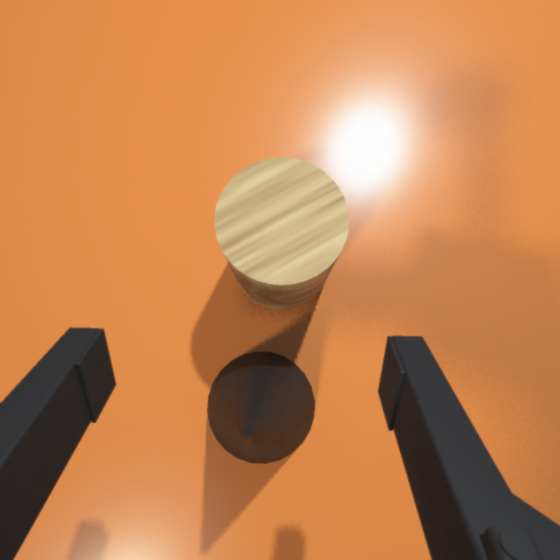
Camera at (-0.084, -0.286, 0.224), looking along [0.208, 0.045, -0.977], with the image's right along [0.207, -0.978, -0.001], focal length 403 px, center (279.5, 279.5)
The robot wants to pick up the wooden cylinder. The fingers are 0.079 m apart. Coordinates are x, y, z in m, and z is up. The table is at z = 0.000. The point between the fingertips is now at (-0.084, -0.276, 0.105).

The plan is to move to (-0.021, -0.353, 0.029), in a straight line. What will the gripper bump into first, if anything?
The wooden cylinder

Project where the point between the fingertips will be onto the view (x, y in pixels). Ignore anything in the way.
(437, 269)

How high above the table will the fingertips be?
0.029 m
